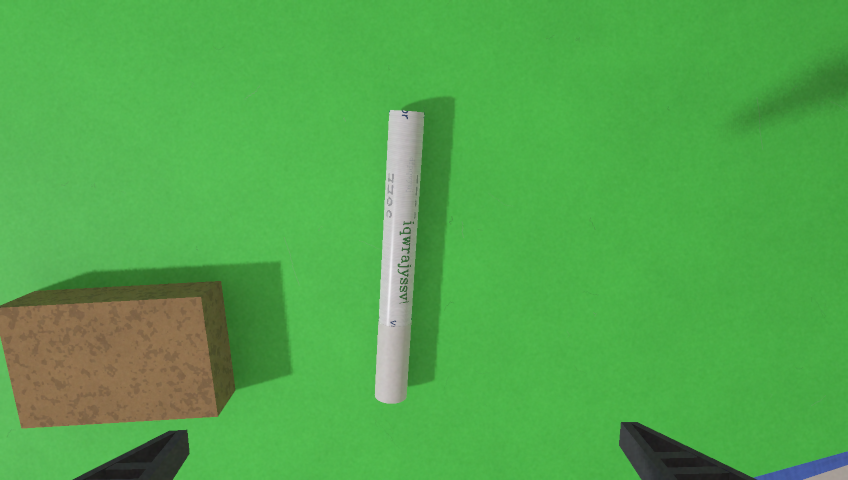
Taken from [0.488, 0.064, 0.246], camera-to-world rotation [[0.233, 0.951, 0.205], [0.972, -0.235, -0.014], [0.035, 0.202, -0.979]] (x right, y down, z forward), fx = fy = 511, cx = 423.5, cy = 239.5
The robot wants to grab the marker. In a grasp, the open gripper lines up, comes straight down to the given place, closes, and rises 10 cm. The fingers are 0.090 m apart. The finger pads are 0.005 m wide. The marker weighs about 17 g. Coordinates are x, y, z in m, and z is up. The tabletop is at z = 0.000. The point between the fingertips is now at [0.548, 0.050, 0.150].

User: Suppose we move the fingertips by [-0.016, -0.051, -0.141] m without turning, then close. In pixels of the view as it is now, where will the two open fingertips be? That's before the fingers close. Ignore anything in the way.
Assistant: [197, 259] and [388, 258]

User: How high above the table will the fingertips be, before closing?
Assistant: 0.009 m

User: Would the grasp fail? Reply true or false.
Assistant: true

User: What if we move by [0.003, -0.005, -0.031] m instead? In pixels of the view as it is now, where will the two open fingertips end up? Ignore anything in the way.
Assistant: [225, 387] and [558, 382]

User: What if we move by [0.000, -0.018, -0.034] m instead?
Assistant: [175, 383] and [505, 378]

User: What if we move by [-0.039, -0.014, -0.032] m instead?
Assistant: [136, 246] and [490, 244]

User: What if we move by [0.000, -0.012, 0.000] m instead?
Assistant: [132, 455] and [564, 446]
